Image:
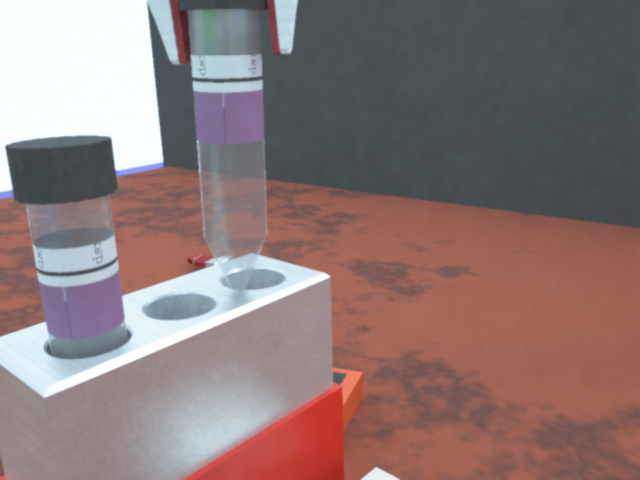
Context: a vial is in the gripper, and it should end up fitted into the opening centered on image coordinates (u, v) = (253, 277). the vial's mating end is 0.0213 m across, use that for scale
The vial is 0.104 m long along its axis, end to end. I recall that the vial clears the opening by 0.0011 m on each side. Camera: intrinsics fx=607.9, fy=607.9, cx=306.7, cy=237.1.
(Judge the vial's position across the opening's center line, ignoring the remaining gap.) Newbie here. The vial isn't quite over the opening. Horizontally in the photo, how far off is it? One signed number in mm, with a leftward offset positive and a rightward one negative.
+5.5 mm

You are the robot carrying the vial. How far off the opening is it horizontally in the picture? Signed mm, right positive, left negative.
-5.5 mm

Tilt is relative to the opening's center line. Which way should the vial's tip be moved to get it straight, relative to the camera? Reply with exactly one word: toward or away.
toward

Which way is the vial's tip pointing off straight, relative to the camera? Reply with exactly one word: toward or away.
away

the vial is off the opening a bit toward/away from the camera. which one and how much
toward, 12.0 mm
